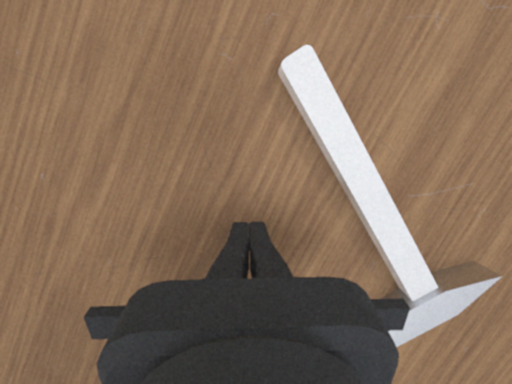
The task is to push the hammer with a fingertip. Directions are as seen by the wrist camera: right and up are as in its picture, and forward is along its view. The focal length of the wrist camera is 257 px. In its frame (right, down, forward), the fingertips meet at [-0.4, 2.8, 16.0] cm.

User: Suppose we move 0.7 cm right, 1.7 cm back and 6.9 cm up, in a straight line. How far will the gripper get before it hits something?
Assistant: All the way

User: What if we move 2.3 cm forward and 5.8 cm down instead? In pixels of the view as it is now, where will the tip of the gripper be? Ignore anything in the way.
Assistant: [249, 312]
